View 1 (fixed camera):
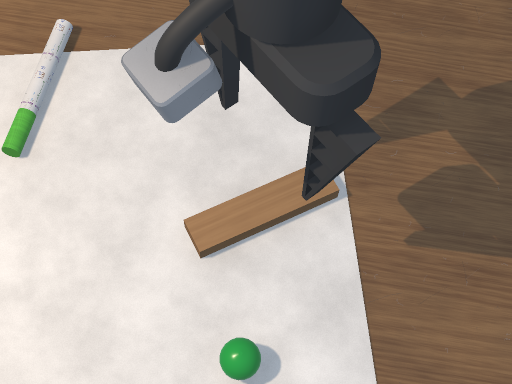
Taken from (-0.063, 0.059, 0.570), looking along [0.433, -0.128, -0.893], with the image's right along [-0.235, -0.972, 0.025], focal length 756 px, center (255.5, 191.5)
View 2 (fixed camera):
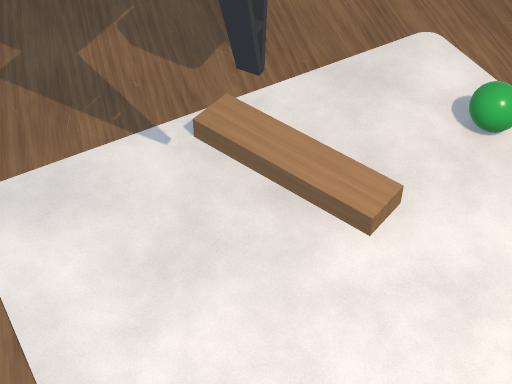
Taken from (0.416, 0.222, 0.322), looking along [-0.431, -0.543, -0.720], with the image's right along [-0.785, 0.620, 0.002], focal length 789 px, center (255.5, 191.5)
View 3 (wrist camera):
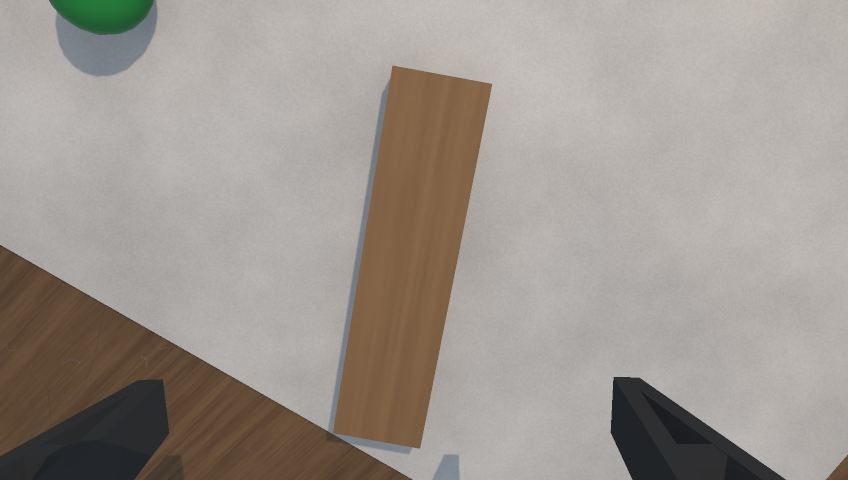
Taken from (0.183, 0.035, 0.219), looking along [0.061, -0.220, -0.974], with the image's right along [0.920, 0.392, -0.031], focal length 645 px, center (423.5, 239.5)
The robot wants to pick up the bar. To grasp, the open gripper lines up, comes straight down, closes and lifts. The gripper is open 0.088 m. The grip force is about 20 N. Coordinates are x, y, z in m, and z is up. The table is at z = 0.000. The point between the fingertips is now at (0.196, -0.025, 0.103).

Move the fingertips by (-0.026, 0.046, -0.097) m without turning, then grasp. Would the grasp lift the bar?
Yes.
